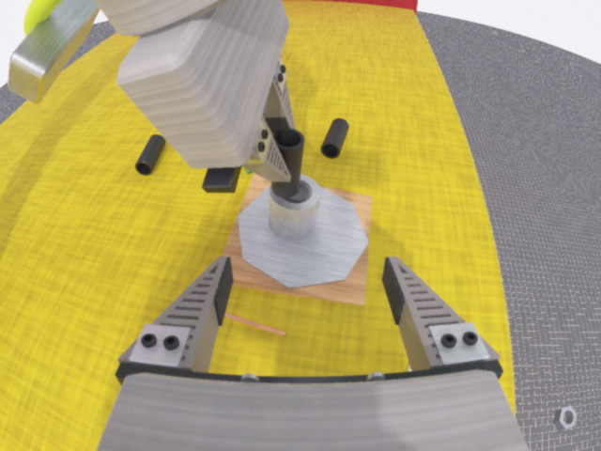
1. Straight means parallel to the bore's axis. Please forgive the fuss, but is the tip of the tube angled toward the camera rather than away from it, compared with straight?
No
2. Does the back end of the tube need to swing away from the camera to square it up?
Yes
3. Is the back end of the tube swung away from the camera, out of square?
No
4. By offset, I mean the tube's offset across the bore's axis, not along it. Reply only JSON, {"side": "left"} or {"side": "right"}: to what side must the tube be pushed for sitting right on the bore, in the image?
{"side": "right"}
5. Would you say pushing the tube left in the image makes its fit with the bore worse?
Yes
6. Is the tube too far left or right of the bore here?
left
